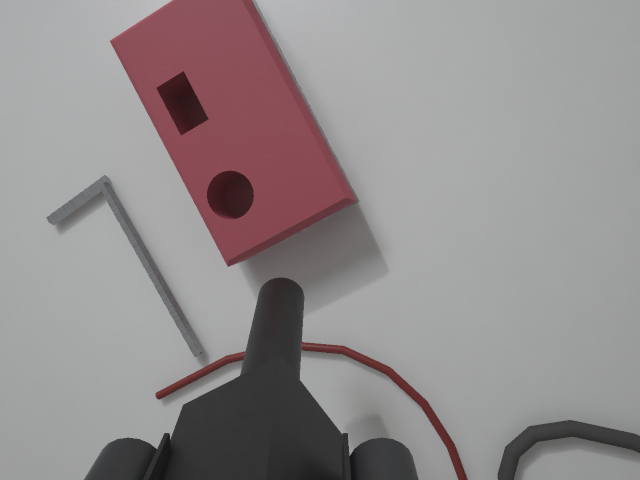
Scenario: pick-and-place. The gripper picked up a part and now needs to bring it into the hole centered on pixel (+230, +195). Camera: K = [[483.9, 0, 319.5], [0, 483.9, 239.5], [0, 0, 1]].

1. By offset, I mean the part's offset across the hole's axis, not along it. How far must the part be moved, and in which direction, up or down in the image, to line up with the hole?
37 mm up
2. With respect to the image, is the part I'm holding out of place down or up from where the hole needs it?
down
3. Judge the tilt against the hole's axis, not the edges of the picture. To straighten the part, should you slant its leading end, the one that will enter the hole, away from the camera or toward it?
toward
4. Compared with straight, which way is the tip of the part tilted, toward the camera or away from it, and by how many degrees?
Away from the camera, 2°
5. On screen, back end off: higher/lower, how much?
Lower, 21°
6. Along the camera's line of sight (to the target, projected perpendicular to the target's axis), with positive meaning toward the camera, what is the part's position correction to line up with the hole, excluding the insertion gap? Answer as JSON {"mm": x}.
{"mm": -13}
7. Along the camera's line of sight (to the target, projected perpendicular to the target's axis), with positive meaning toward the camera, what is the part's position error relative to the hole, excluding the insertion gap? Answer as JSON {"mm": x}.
{"mm": 13}
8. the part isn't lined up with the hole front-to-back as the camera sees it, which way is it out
forward, toward the camera
